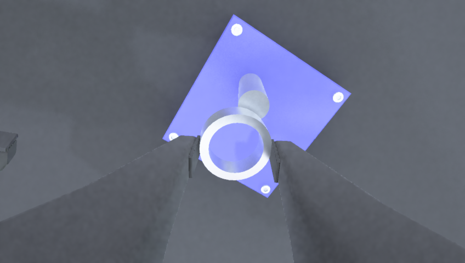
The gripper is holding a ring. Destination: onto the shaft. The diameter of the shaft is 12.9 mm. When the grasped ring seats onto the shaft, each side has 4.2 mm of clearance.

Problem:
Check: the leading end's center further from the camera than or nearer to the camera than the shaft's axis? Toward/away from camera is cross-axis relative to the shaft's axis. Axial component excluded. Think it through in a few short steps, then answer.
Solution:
Leading end at [233, 138], shaft at [253, 105]
Gap along the axis ≈ 2.8 mm
Pushed straight on, it lands at [233, 136]
Its miss has a component of 29.8 px further from the camera
Scale that way ≈ 2.27 px/mm
Offset = 29.8 / 2.27 = 13.1 mm
=> Further
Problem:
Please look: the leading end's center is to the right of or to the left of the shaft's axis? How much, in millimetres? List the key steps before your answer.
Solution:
Leading end at [233, 138], shaft at [253, 105]
Gap along the axis ≈ 2.8 mm
Pushed straight on, it lands at [233, 136]
Its miss has a component of 20.5 px to the left
Scale that way ≈ 2.4 px/mm
Offset = 20.5 / 2.4 = 8.5 mm
=> Left, 8.5 mm
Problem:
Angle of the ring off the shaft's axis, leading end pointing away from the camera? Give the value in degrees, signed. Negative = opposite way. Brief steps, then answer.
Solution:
Leading end at [233, 138]
10 mm back along its center line: [236, 149]
If it were straight, that would be at [233, 148]
The difference has a component of 0.7 px further from the camera
At about 2.38 px/mm, that's 0.7 / 2.38 = 0.3 mm
Its tail end leans asin(0.3 / 10) = 2° that way, so its leading end points nearer to the camera
=> -2
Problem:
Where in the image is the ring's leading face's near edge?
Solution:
[232, 106]
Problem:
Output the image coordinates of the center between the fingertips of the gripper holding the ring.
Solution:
[235, 146]
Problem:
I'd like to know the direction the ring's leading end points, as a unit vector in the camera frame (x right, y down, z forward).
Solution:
[-0.09, -0.38, 0.92]
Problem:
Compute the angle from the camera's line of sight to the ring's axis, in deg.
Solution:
24°
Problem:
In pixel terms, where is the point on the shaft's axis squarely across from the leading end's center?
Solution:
[253, 107]
